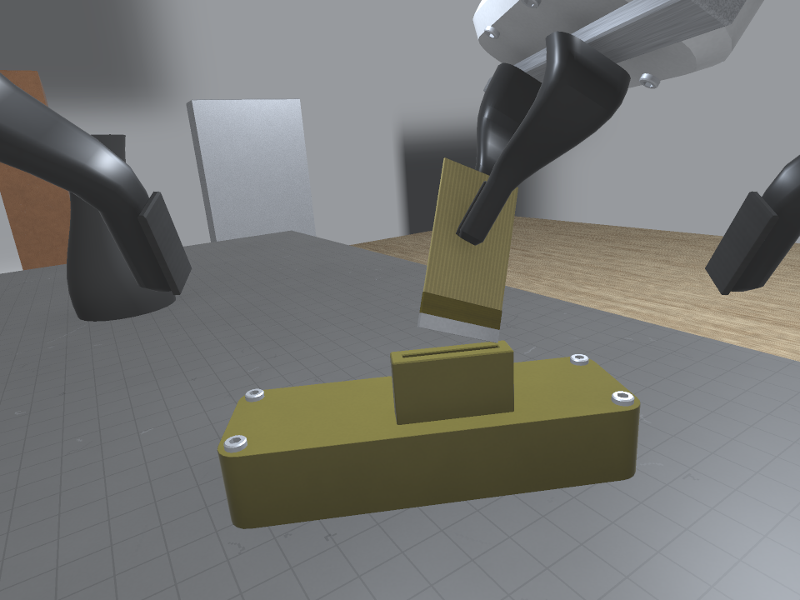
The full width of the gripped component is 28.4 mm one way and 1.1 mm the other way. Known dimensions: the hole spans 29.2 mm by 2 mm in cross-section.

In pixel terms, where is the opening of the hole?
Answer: (450, 351)
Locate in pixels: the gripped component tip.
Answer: (459, 335)
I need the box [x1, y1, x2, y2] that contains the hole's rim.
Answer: [402, 344, 499, 357]
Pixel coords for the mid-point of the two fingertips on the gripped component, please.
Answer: (461, 236)
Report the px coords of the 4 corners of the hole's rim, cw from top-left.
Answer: (402, 354), (497, 344), (499, 347), (402, 357)
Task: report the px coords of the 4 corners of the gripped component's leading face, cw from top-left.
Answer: (417, 327), (419, 327), (497, 343), (495, 342)
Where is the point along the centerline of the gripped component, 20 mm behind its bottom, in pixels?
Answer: (468, 268)
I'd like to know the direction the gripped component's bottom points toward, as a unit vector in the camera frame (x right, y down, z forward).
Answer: [-0.16, 0.98, -0.13]
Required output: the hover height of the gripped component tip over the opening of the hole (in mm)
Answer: 6.0
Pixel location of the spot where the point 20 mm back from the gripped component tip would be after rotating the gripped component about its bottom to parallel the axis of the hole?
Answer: (456, 268)
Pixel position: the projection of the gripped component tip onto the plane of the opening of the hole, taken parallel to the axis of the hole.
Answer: (460, 354)
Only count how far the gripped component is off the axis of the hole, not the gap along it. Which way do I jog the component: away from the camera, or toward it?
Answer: away
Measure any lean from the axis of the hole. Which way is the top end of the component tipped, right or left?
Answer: It's tipped right.
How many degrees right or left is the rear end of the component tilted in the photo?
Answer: 11° right.
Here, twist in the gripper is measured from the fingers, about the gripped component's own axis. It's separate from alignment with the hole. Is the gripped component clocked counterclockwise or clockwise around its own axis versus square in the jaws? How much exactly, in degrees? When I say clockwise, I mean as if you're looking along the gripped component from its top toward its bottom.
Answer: 19° counterclockwise
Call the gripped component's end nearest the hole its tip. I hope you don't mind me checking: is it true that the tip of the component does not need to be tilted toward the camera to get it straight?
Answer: Yes
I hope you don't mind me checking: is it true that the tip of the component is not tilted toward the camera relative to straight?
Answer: No
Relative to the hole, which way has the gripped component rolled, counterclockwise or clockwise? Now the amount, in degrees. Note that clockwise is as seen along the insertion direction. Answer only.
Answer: 23° counterclockwise
